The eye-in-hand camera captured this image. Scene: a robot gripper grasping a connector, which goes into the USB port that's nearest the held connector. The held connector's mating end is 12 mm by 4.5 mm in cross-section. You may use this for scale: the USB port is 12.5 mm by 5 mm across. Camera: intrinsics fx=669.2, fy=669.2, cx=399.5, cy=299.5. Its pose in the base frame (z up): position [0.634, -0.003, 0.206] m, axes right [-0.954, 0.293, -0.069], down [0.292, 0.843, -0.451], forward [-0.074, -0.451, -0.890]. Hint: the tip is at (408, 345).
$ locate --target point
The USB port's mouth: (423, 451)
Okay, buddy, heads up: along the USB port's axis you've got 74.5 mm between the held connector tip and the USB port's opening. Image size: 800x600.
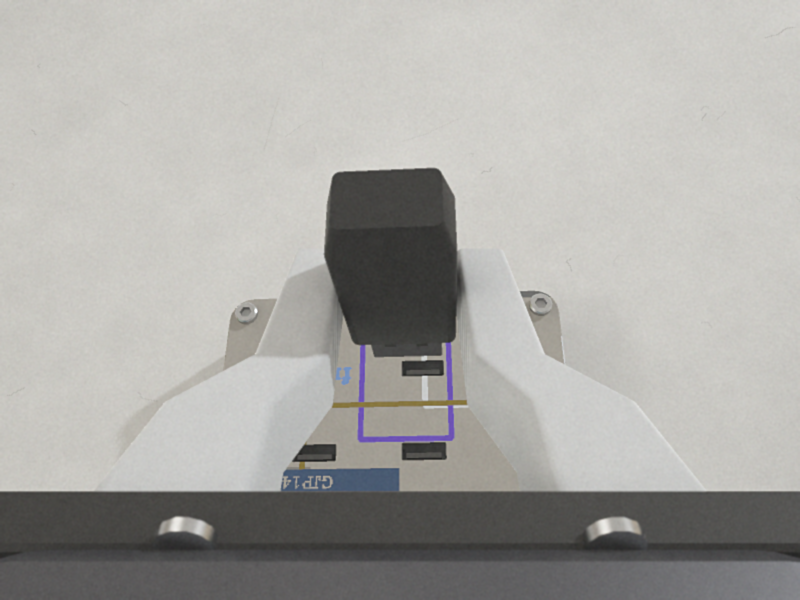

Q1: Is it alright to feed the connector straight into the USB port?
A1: Yes. It's lined up and straight, so slide it straight in.
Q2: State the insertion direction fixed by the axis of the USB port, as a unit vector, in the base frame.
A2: [0.00, 0.00, -1.00]
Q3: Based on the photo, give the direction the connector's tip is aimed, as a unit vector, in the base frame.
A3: [0.00, 0.00, -1.00]
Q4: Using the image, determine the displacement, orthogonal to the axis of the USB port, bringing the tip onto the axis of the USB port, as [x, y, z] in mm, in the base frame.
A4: [0.0, 0.0, 0.0]
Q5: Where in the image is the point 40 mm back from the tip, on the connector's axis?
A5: (389, 218)
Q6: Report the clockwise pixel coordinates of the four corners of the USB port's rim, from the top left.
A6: (401, 442), (446, 441), (446, 459), (401, 460)
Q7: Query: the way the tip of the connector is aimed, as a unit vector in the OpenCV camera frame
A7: [0.07, 0.45, 0.89]
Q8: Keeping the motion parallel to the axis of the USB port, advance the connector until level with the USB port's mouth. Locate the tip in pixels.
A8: (423, 451)
